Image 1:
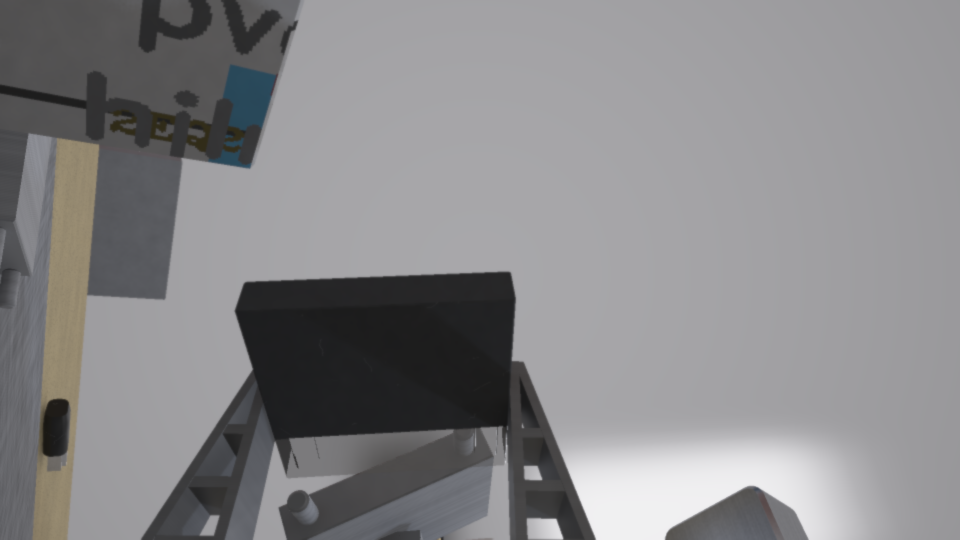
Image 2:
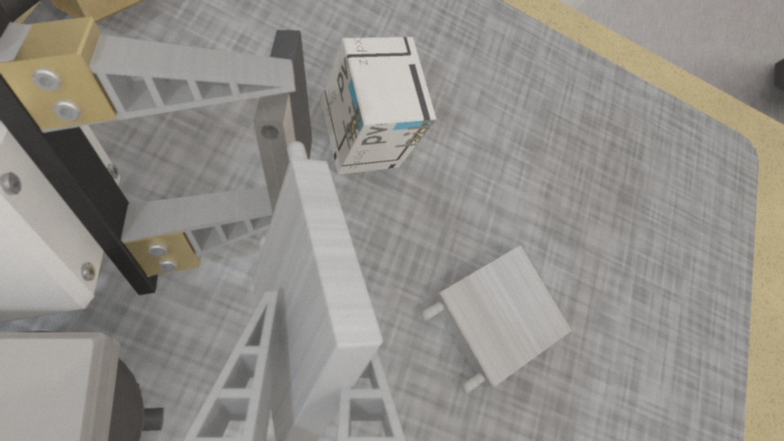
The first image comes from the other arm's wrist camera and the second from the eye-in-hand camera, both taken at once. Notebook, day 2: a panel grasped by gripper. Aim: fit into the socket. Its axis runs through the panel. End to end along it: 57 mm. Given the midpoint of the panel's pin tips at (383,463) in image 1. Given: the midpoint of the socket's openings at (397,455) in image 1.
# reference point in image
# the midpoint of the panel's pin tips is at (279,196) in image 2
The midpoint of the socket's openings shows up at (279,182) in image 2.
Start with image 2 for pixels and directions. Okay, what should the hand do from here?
Swing the panel's back end 15.0 degrees to the left and 4.7 degrees away from the viewer, pivoting on its tip. Turn it 20.3 degrees anticlockwise, as seen from its back end. Shift the panel 1 mm to the left and 3 mm toward the viewer. Then slide it straight in.

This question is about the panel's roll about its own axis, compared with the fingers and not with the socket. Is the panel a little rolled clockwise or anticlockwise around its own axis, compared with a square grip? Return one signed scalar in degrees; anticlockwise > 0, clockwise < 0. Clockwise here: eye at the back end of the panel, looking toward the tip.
-20.2

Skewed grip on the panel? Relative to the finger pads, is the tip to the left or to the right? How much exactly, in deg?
Left, 15.7 degrees
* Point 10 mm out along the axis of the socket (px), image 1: (401,486)
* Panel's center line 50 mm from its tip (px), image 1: (404,529)
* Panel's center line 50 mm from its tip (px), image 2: (316,370)
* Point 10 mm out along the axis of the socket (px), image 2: (274,211)
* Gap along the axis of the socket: 2 mm
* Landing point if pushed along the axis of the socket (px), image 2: (280,190)
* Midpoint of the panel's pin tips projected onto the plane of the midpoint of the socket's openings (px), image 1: (382,456)
